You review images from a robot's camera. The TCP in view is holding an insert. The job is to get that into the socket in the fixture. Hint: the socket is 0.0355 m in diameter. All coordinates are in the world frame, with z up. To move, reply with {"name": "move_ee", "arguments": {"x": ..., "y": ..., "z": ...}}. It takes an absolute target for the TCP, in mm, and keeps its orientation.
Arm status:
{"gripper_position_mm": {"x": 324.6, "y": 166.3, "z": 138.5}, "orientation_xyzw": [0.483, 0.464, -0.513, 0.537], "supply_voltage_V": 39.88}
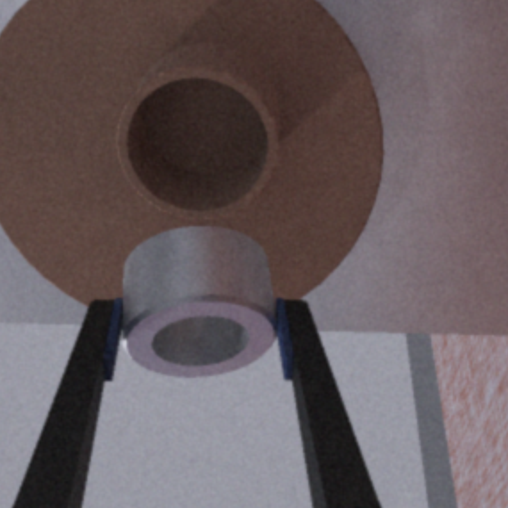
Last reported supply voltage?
39.88 V
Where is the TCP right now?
{"x": 324.6, "y": 166.3, "z": 138.5}
